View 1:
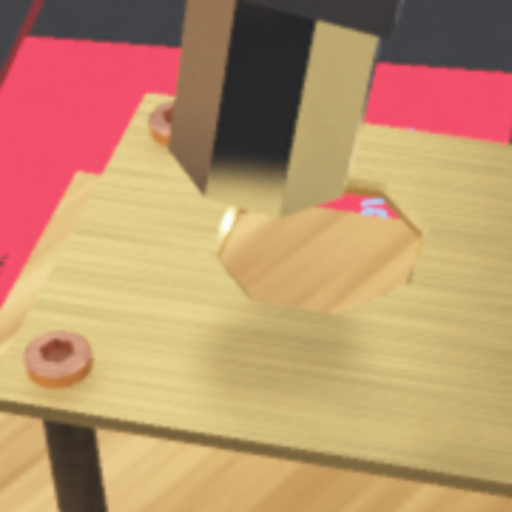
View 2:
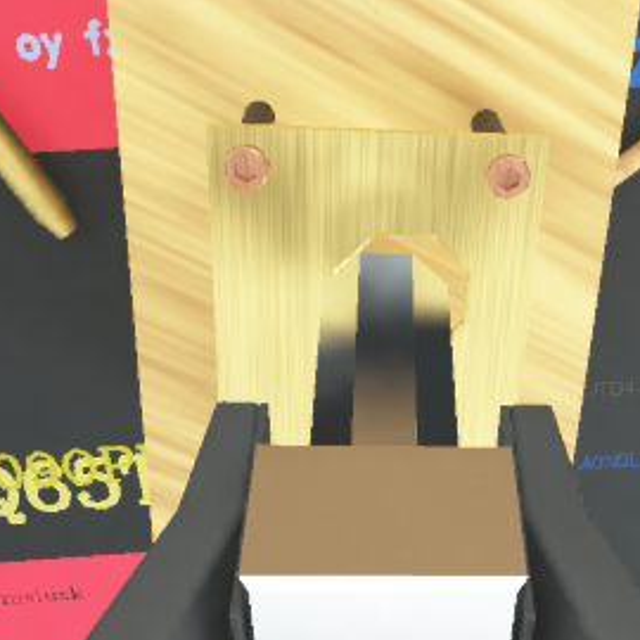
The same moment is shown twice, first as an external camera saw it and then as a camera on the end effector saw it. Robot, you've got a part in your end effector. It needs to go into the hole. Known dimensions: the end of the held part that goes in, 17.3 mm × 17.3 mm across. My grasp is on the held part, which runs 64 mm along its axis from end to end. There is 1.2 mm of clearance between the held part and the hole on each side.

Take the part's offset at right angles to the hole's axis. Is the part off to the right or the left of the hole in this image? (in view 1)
The left
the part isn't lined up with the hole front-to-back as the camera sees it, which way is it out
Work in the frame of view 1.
forward, toward the camera
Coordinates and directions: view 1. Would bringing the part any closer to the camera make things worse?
Yes
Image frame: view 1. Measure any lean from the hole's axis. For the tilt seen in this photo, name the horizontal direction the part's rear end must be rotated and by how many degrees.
Left, 10°
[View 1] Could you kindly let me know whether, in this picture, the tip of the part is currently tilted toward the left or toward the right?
The tip is tilted toward the left.
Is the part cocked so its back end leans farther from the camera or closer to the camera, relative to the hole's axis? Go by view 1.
Closer
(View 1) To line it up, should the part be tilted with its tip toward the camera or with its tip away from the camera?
Tilt it 5° with its tip toward the camera.
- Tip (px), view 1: [263, 154]
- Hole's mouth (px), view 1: [320, 239]
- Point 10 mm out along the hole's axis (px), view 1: [317, 162]
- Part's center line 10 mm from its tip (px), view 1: [277, 76]
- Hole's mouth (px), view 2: [402, 298]
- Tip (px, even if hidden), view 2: [385, 303]
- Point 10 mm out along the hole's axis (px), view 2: [406, 325]
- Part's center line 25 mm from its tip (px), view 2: [384, 418]
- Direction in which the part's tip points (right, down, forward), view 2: [-0.01, -0.67, 0.74]
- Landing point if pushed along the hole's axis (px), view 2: [382, 269]
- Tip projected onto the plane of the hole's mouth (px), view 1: [269, 253]
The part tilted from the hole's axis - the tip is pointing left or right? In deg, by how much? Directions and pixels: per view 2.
3° right
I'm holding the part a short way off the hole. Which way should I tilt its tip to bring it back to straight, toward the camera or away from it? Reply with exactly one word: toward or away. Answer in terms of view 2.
away
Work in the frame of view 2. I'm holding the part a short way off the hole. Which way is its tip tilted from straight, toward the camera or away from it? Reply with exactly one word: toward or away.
toward
